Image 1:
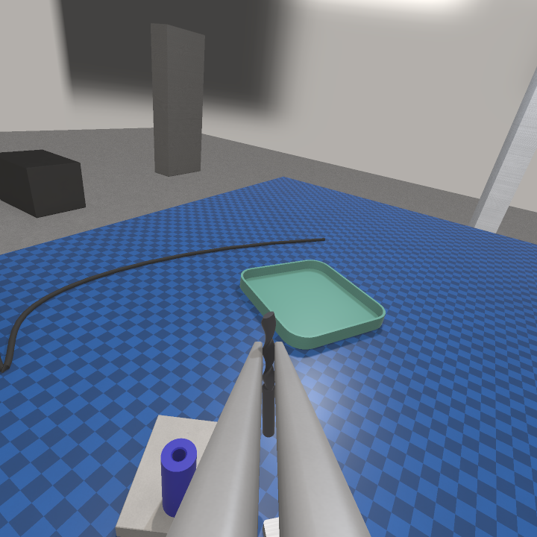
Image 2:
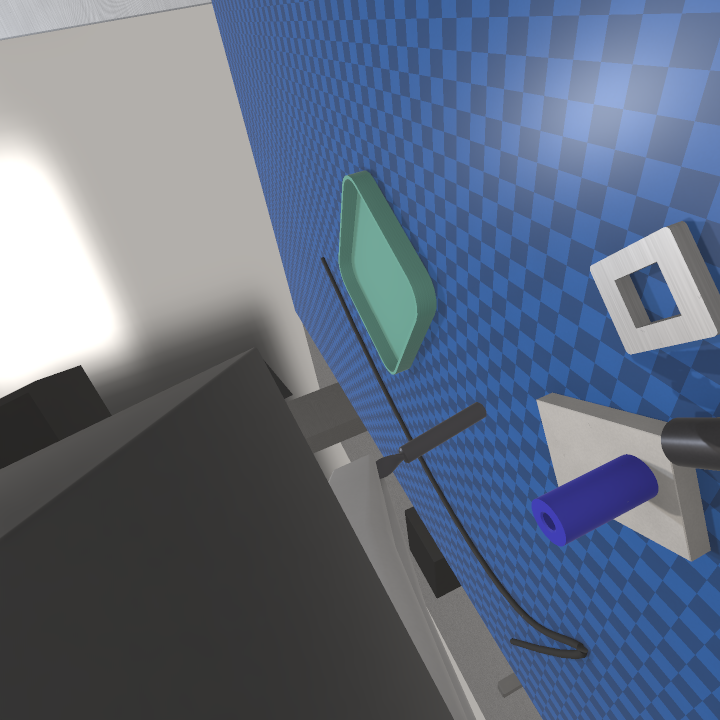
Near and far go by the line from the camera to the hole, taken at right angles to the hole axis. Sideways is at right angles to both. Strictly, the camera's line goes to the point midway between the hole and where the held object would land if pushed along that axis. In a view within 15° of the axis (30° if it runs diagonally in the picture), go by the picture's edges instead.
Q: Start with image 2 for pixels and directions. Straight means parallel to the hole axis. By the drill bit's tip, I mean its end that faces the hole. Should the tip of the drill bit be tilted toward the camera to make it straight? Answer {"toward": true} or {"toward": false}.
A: {"toward": false}
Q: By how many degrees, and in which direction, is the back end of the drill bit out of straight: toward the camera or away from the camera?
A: 4°, away from the camera
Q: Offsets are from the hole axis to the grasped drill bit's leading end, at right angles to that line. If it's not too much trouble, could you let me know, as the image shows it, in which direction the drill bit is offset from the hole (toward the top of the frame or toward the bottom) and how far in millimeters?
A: Toward the top of the frame, 43.1 mm
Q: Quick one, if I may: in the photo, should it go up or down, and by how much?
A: Down, 43.1 mm
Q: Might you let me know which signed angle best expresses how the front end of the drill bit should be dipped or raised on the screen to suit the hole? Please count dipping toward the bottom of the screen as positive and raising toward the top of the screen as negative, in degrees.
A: +6°
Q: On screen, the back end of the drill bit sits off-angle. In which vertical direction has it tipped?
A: Down
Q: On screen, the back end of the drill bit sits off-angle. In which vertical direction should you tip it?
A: Up
